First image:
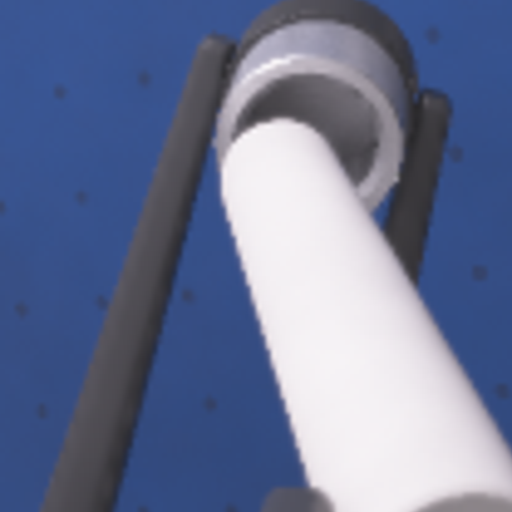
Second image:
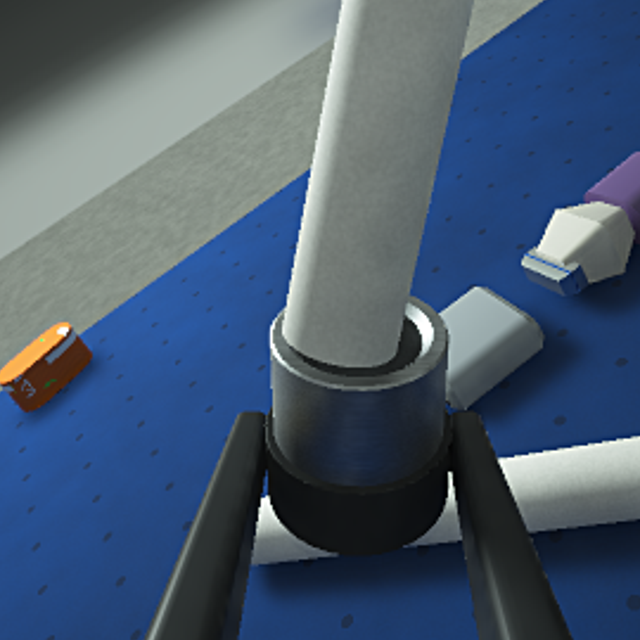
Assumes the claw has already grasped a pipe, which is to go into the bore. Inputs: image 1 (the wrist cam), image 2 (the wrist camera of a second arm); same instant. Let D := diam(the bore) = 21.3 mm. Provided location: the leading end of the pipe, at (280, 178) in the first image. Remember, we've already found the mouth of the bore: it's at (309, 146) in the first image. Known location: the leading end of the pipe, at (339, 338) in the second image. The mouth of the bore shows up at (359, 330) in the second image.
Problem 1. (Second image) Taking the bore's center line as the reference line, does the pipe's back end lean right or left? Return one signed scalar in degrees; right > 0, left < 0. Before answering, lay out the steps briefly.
Tip at (339, 338)
50 mm back along its center line: (403, 22)
If it were straight, that would be at (338, 24)
The difference has a component of 66.0 px right
At about 7.2 px/mm, that's 66.0 / 7.2 = 9.2 mm
Its back end leans asin(9.2 / 50) = 11° that way, so its tip points left
Answer: 11
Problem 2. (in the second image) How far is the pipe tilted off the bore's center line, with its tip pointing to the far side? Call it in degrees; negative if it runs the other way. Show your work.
If it were straight, the pipe would be seen about 55° from end-on
It's seen about 65° from end-on
Its back end leans 65 - 55 = 10° to the far side, so its tip points to the near side
Answer: -10
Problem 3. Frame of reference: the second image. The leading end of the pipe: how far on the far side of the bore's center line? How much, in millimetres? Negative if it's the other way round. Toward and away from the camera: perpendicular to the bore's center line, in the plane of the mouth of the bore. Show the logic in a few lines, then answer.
The second image: tip at (339, 338), bore at (359, 330)
The first image: tip at (280, 178), bore at (309, 146)
Let g be the gap along the axis, d the offset away from the second image's camera, and s the offset to the right in the second image
s ≈ -3.2 mm
In the second image it looks -1.1 mm out along the axis: 0.82 g + 0.57 d + 0.01 s = -1.1
In the first image it looks 5.8 mm out along the axis: 0.36 g - 0.93 d + 0.02 s = 5.8
Solving: g = 2.4 mm, d = -5.4 mm
Answer: -5.4
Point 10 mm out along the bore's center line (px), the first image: (304, 170)
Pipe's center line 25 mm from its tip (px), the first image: (301, 226)
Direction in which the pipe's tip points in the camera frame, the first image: [-0.24, -0.12, 0.96]
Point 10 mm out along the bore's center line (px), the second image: (359, 278)
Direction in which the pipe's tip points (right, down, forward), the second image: [-0.19, 0.96, 0.23]
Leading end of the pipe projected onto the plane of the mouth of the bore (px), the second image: (339, 350)
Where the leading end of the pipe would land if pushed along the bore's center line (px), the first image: (281, 173)
